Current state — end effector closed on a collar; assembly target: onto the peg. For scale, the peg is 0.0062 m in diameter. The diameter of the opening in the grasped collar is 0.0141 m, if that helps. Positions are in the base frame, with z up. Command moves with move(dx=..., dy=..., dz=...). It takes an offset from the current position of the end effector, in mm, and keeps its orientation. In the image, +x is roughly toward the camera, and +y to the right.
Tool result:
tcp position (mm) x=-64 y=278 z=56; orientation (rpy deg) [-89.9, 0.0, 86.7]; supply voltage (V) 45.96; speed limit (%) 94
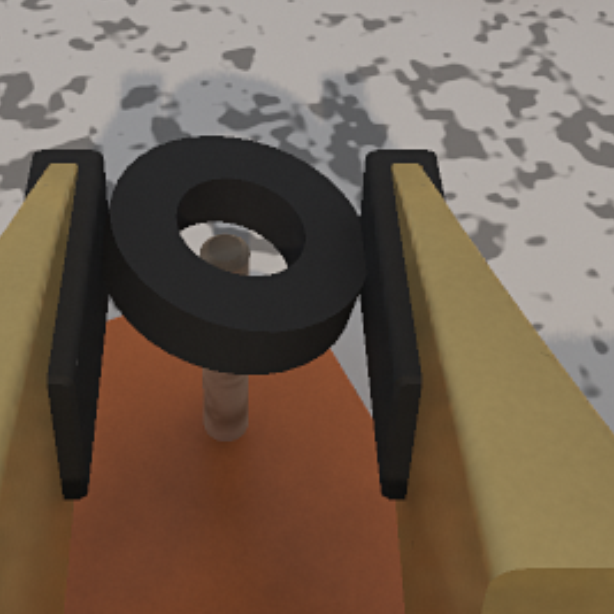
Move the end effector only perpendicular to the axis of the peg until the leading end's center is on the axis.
move(dx=-12, dy=0, dz=0)

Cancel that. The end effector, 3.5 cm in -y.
move(dx=0, dy=-35, dz=0)
